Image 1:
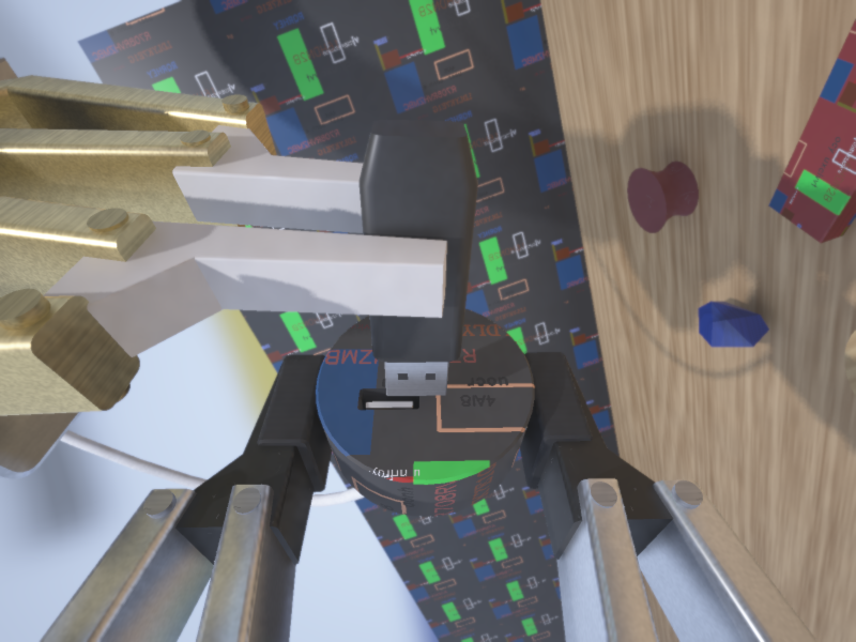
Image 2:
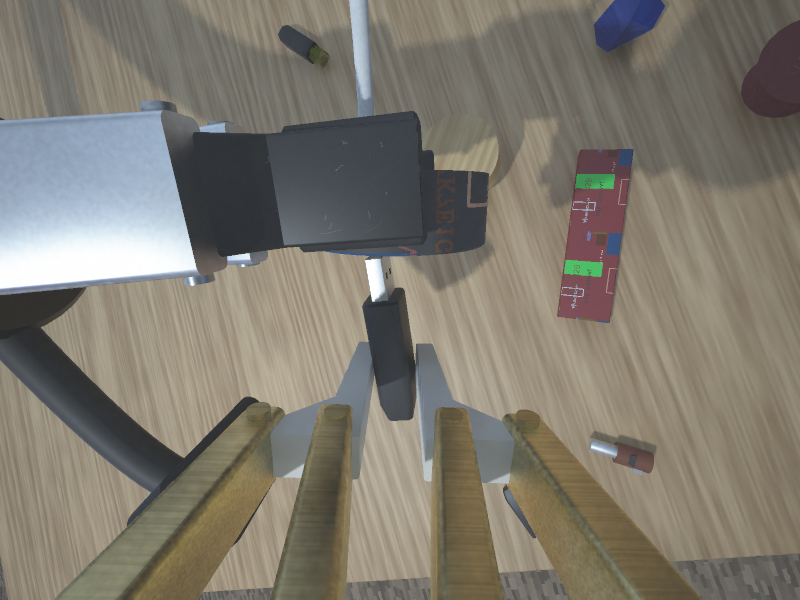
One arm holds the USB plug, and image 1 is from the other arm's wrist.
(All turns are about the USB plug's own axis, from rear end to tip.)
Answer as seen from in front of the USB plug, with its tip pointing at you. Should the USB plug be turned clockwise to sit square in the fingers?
No
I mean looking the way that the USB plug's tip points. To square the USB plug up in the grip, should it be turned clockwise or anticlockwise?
Clockwise
